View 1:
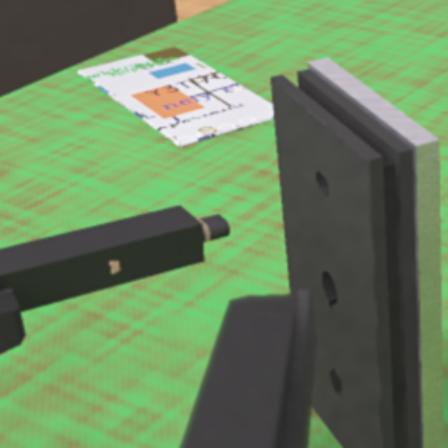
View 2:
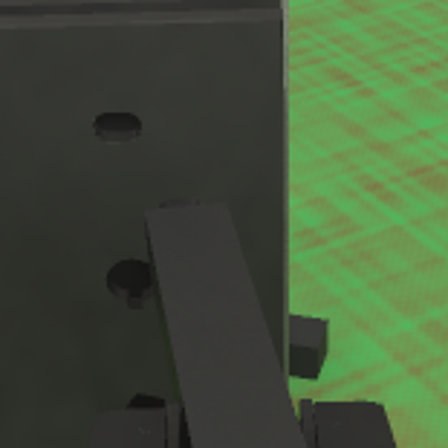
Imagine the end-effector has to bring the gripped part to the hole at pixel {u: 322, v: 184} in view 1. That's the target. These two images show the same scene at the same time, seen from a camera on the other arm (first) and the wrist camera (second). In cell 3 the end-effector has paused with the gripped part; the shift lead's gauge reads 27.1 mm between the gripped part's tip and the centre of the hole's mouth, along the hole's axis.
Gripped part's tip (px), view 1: (223, 225)
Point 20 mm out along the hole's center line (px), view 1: (239, 205)
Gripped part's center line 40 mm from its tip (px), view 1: (33, 274)
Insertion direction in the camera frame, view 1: [0.86, -0.25, 0.44]
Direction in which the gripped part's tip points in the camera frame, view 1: [0.78, -0.24, 0.58]
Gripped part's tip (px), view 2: (180, 211)
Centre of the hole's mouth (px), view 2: (117, 127)
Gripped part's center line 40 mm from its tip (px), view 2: (226, 387)
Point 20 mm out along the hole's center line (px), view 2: (108, 197)
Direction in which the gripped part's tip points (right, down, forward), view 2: [-0.18, -0.54, 0.82]
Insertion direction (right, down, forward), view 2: [-0.04, -0.62, 0.78]
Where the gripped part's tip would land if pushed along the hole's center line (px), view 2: (183, 113)
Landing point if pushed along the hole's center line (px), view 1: (340, 194)
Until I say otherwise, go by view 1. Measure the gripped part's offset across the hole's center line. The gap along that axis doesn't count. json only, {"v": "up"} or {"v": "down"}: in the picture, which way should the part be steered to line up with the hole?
{"v": "up"}
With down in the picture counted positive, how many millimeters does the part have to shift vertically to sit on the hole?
-3.2 mm
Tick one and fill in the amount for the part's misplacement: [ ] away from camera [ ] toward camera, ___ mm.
Toward camera, 9.6 mm
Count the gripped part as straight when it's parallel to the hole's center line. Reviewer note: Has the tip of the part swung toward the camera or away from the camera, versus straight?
The tip has swung 9° away from the camera.
